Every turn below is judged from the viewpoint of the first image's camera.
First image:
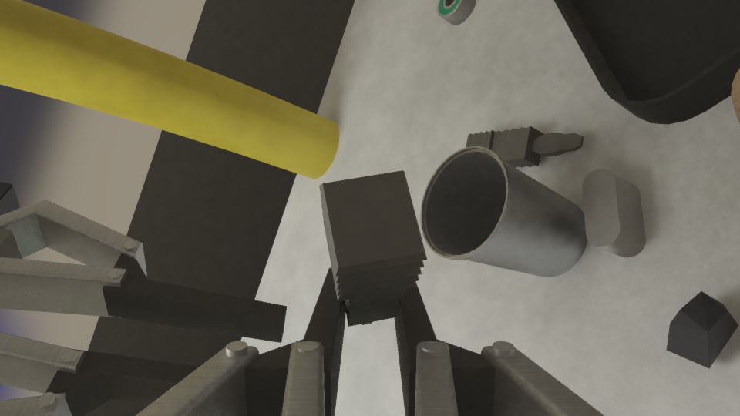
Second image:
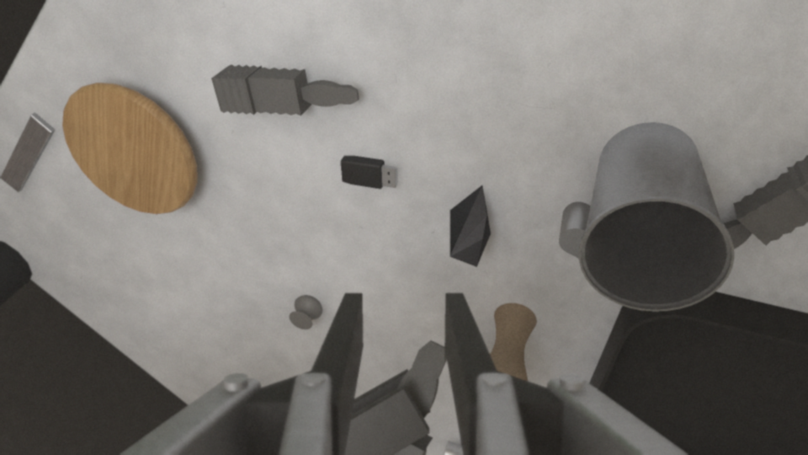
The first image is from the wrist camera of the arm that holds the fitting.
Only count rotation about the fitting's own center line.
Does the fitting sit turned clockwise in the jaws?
No
